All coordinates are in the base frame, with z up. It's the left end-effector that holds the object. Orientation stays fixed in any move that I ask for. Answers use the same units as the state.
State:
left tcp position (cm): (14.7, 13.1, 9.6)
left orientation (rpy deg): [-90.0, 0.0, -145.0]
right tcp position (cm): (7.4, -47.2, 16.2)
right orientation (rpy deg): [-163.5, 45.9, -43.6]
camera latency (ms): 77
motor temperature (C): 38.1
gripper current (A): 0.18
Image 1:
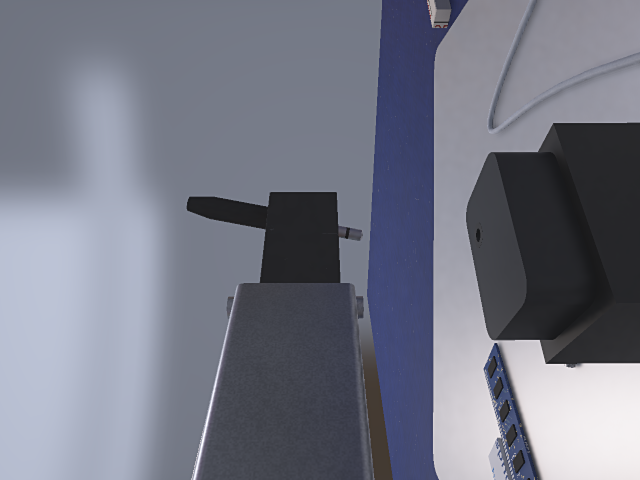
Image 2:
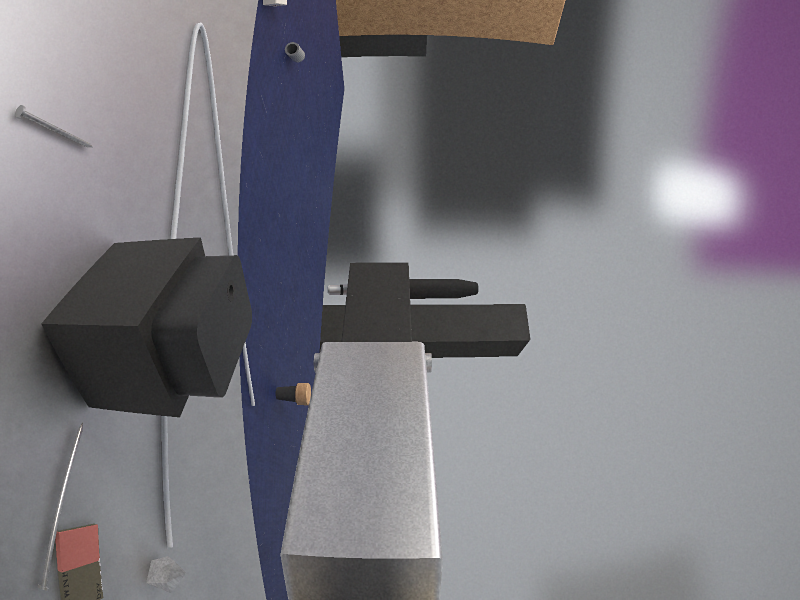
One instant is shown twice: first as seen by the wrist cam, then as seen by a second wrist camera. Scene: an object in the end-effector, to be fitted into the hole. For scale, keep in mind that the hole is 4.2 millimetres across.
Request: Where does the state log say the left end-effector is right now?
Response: (14.7, 13.1, 9.6)
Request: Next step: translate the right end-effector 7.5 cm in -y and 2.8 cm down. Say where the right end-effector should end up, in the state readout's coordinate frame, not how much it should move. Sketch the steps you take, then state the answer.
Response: Now at (7.4, -47.2, 16.2)
Move by (0.0, -7.5, -2.8)
x: 7.4 + 0.0 = 7.4
y: -47.2 - 7.5 = -54.7
z: 16.2 - 2.8 = 13.4
=> (7.4, -54.7, 13.4)
